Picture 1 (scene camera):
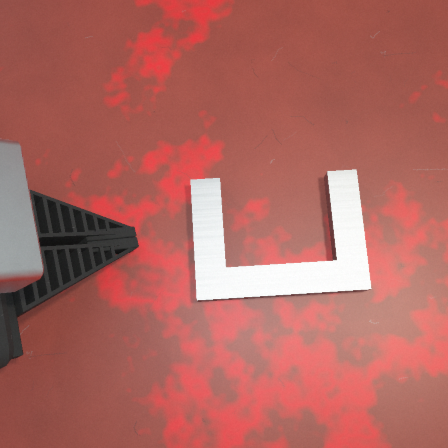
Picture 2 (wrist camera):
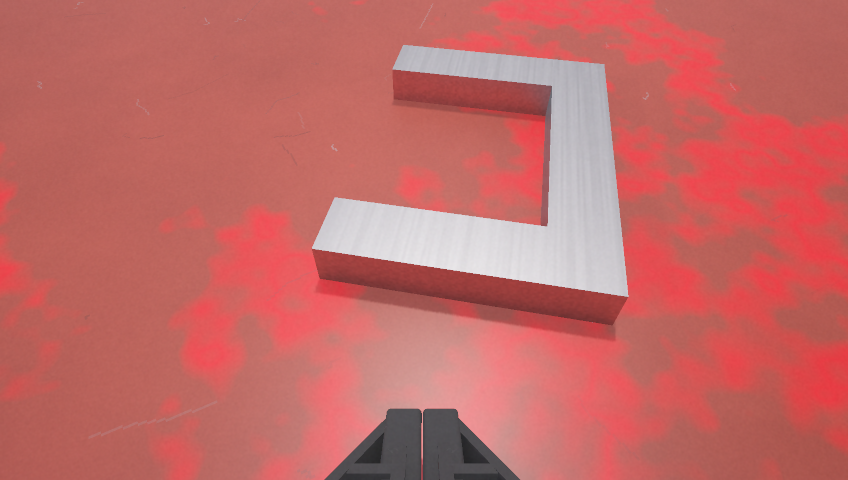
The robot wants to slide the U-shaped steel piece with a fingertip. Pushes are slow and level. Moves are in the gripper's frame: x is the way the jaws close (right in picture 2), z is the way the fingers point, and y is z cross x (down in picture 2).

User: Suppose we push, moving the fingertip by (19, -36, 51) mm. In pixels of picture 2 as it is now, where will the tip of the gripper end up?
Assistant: (492, 203)

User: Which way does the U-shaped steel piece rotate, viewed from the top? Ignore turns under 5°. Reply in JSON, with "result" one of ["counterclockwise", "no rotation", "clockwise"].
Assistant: {"result": "no rotation"}

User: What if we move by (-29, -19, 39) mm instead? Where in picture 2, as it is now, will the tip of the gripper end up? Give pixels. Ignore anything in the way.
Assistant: (309, 278)

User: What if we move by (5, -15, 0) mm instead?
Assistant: (449, 368)

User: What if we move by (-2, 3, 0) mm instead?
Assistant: (411, 454)
